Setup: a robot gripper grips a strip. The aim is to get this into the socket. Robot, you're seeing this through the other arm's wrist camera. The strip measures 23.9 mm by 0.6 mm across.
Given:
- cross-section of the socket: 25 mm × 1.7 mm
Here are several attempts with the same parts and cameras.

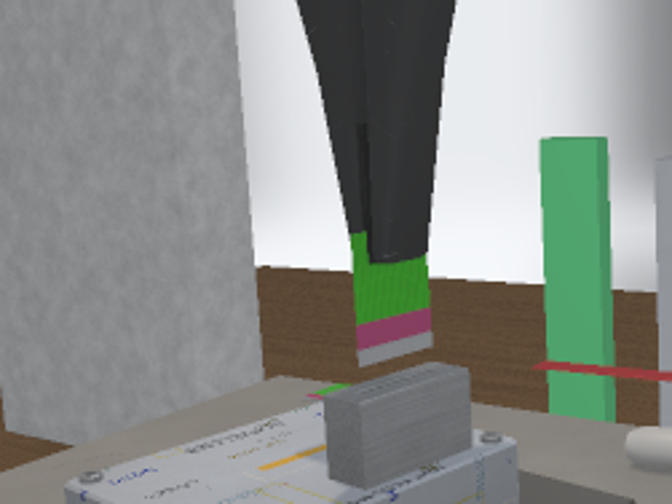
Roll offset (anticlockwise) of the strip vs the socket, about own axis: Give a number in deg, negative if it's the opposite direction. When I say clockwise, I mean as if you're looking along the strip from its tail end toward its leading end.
0

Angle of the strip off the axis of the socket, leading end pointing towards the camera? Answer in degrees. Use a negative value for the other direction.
0

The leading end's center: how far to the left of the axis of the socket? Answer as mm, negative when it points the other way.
0.0

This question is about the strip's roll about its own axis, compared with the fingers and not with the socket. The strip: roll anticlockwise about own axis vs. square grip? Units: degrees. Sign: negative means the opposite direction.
0
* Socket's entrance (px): (398, 380)
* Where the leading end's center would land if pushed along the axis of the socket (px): (398, 380)

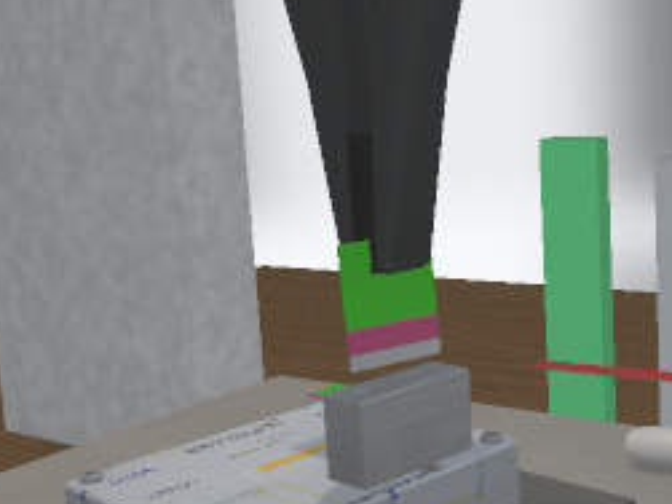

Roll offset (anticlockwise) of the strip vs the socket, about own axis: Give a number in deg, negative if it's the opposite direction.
-20

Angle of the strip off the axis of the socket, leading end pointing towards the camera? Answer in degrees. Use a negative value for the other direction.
-2

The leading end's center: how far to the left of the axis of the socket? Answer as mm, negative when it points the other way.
0.1

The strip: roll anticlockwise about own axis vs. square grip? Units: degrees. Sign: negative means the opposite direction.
-20
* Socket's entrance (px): (398, 380)
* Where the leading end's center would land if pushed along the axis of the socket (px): (397, 376)

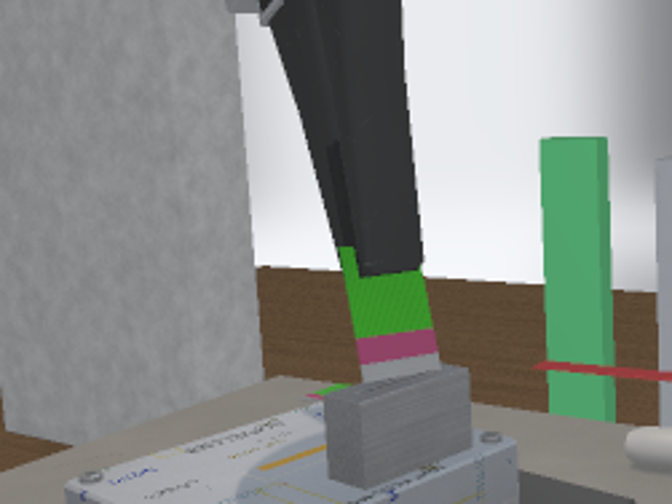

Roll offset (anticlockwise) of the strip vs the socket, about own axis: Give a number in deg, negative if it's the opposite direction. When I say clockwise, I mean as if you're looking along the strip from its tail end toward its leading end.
0

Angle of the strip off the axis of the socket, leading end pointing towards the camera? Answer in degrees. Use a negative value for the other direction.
16

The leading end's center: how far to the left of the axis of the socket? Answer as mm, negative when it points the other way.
-1.4

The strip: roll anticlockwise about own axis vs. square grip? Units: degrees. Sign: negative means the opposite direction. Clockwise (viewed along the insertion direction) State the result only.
17
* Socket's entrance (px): (398, 380)
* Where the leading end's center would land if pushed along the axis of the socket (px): (404, 392)

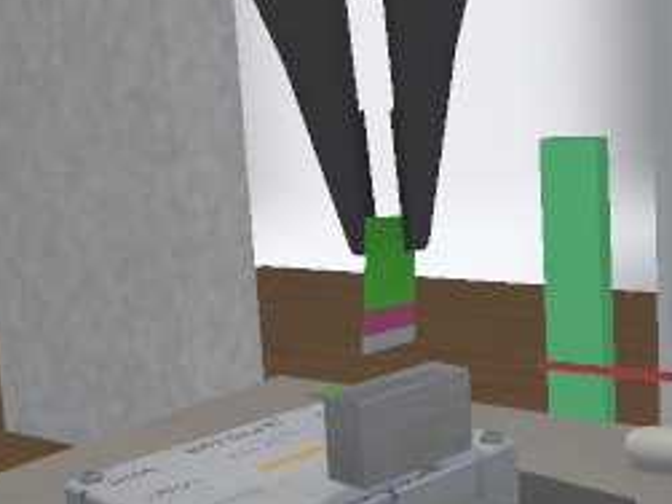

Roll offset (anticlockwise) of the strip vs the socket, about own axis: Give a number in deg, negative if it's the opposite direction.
18

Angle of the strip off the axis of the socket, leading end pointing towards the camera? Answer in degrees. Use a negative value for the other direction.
4

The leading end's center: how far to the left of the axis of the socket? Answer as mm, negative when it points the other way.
1.5

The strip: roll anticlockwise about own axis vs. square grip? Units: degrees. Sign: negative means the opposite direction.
-26
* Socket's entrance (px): (398, 380)
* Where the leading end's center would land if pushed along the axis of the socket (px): (391, 382)

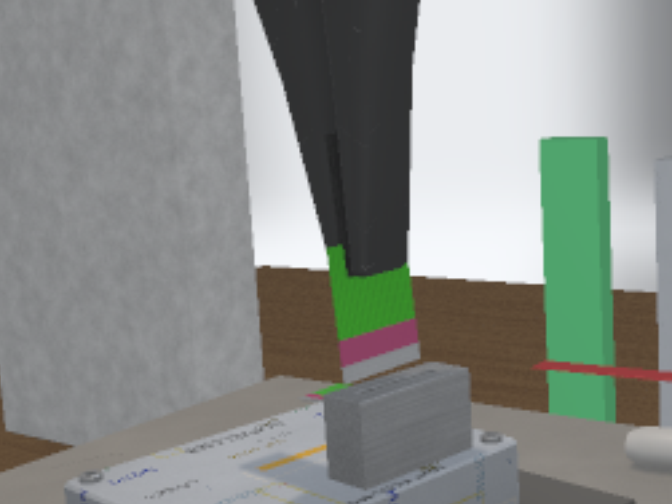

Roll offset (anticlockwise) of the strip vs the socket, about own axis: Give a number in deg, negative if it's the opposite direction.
0

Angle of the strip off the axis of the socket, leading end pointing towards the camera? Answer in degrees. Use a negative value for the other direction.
1

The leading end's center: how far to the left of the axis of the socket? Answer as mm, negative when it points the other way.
3.4

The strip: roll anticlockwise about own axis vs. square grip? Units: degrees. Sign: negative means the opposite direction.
0
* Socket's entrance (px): (398, 380)
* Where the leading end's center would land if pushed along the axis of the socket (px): (384, 390)

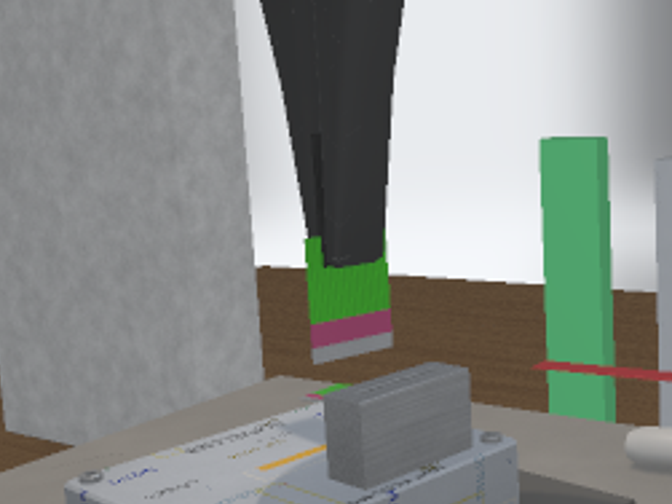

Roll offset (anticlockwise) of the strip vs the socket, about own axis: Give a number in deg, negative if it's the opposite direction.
-7

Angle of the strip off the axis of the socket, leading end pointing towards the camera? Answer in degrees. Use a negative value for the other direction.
0

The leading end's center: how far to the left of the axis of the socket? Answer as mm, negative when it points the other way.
10.5

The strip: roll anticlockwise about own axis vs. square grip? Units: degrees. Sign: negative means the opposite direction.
0
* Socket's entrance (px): (398, 380)
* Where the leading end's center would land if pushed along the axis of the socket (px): (354, 369)

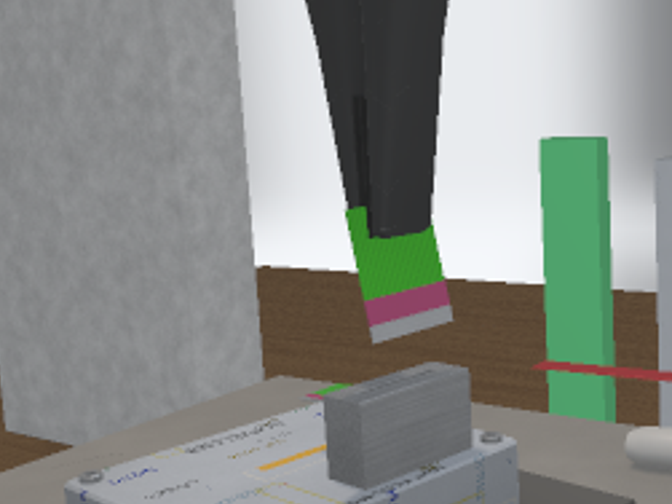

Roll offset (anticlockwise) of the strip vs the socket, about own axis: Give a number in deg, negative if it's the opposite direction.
-6

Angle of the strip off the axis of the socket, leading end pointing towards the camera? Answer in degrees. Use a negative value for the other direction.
7

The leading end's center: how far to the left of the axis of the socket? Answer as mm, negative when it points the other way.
-4.5

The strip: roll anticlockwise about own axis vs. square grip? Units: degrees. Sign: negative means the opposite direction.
0
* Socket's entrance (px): (398, 380)
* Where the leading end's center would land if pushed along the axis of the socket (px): (417, 385)
